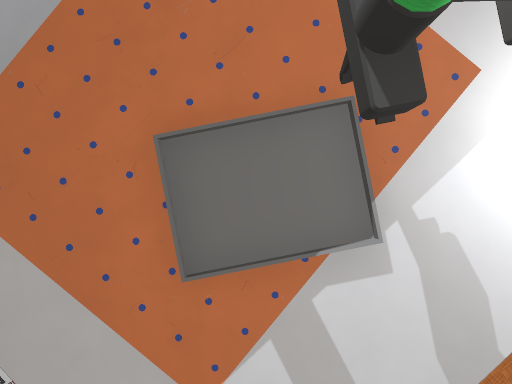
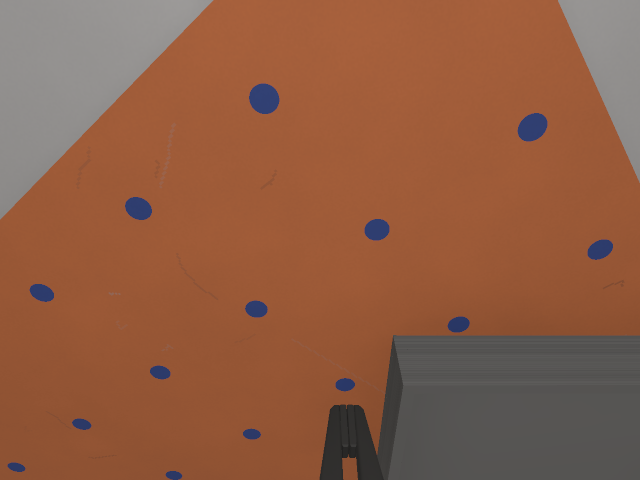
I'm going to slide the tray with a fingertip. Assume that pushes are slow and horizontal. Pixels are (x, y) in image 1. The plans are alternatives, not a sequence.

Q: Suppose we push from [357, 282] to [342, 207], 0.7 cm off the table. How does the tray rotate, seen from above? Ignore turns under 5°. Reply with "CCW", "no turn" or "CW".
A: CCW

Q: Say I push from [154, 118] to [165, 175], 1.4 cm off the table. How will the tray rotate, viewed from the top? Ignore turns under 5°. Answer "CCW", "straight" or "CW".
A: CCW

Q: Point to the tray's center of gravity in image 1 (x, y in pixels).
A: [267, 189]

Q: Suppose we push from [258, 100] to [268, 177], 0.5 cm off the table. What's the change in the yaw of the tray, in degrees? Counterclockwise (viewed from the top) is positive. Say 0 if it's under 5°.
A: 0

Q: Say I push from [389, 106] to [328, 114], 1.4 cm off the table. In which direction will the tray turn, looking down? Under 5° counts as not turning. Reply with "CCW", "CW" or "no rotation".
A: CCW

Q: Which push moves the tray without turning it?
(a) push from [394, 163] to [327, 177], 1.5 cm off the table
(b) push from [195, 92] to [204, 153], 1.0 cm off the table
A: (a)
